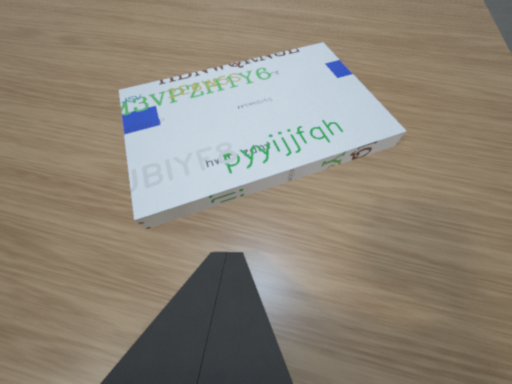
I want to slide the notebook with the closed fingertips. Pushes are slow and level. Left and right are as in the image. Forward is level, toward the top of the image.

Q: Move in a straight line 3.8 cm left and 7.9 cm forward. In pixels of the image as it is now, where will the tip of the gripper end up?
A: (171, 118)

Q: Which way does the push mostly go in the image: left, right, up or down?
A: up

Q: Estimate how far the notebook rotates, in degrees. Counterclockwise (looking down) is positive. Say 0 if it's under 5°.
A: -34

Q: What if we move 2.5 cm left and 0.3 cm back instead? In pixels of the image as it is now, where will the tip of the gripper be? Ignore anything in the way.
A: (165, 263)

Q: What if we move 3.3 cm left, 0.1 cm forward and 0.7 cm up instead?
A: (139, 248)

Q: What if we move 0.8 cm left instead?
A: (207, 255)
